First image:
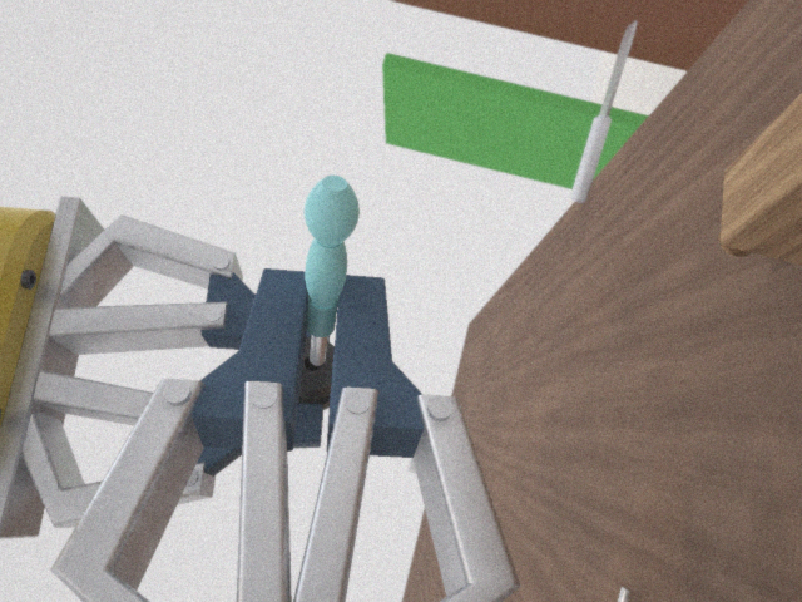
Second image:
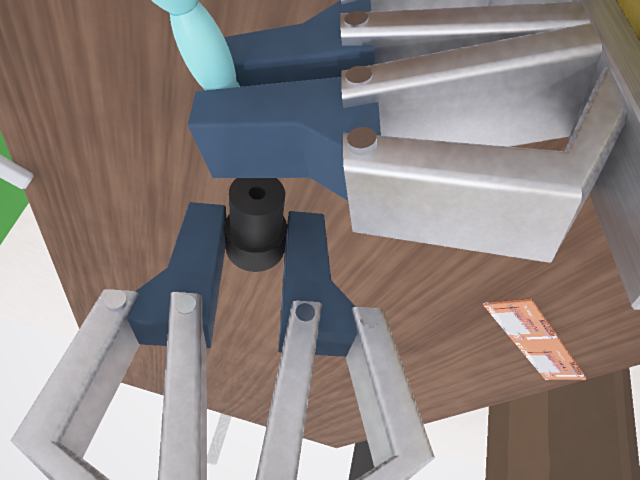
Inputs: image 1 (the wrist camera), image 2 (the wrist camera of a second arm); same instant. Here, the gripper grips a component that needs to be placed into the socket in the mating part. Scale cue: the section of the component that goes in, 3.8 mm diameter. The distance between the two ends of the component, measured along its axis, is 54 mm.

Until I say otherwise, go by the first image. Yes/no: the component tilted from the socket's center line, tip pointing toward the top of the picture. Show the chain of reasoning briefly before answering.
Tip at (317, 360)
50 mm back along its center line: (333, 199)
If it were straight, that would be at (312, 285)
The difference has a component of 95.9 px toward the top of the picture
At about 5.32 px/mm, that's 95.9 / 5.32 = 18.0 mm
Its rear end leans asin(18.0 / 50) = 21° that way, so its tip points toward the bottom of the picture
=> no
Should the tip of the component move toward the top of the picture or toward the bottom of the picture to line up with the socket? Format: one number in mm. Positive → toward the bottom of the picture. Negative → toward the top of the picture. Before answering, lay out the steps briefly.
Tip at (317, 360), socket at (312, 362)
Gap along the axis ≈ 6.8 mm
Pushed straight in, it lands at (317, 367)
Its miss has a component of 4.1 px toward the bottom of the picture
Scale that way ≈ 3.92 px/mm
Offset = 4.1 / 3.92 = 1.0 mm
=> -1.0
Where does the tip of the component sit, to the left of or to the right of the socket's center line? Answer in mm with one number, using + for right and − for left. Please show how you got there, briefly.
Tip at (317, 360), socket at (312, 362)
Gap along the axis ≈ 6.8 mm
Pushed straight in, it lands at (317, 367)
Its miss has a component of 5.3 px right
Scale that way ≈ 4.04 px/mm
Offset = 5.3 / 4.04 = 1.3 mm
=> 1.3
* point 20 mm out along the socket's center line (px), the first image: (310, 340)
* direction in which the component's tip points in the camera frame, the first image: [-0.16, 0.65, 0.74]
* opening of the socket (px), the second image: (257, 192)
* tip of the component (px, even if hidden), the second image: (262, 170)
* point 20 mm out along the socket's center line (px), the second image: (259, 132)
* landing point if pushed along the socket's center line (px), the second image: (261, 189)
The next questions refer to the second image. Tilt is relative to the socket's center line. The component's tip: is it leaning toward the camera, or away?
toward
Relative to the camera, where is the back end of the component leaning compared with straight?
Away from the camera
